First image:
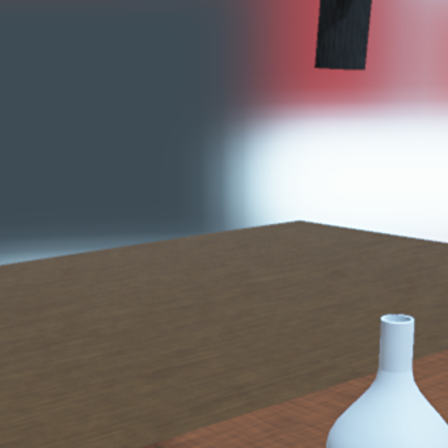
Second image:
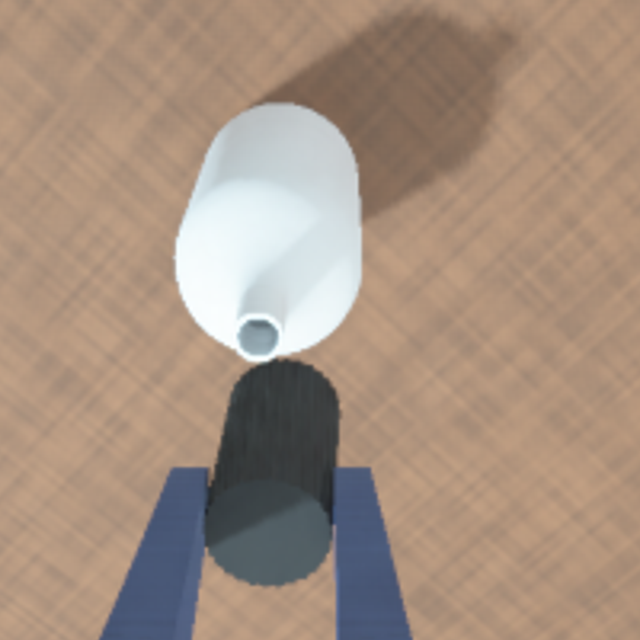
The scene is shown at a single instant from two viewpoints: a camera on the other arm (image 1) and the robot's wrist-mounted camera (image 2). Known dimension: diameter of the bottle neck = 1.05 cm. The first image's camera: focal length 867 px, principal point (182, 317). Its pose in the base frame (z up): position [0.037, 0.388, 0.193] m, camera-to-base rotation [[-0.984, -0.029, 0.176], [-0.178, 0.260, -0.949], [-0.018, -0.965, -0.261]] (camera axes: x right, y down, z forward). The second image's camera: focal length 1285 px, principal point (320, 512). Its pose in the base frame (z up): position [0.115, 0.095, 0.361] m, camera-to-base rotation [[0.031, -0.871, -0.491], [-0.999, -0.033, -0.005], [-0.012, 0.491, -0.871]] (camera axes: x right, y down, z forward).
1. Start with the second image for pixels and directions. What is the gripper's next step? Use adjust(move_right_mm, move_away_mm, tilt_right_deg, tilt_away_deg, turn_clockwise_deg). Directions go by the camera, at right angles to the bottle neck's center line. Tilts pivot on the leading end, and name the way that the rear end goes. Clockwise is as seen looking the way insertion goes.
adjust(-5.8, 21.5, 1, -4, 0)

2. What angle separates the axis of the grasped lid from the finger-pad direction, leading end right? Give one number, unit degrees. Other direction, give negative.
2
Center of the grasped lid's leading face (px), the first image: (339, 69)
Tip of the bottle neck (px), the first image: (397, 318)
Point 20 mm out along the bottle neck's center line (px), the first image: (400, 258)
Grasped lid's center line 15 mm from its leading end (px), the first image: (344, 18)
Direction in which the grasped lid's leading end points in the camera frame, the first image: [-0.04, 0.95, 0.30]
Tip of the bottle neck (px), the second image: (258, 337)
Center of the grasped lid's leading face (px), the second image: (284, 408)
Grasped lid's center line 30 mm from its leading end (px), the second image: (268, 525)
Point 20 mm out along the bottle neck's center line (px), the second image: (252, 377)
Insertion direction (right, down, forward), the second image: [0.01, -0.49, 0.87]
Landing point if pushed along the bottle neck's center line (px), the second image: (299, 238)
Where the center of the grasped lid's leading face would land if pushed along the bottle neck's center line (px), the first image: (332, 310)
